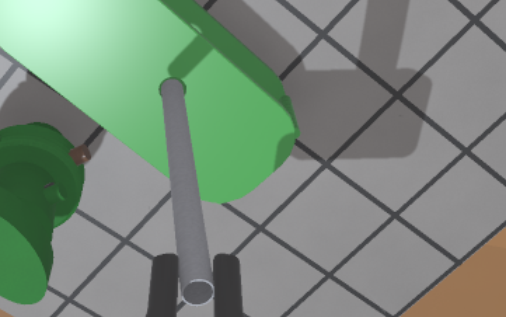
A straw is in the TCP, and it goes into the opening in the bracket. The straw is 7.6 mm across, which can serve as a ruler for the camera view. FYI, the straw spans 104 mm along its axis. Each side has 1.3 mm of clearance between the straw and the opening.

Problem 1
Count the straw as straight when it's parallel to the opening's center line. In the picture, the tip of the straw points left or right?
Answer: left
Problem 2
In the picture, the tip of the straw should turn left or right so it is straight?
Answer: right
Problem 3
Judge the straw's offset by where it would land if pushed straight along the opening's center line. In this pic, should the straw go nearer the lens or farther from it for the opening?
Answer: Farther
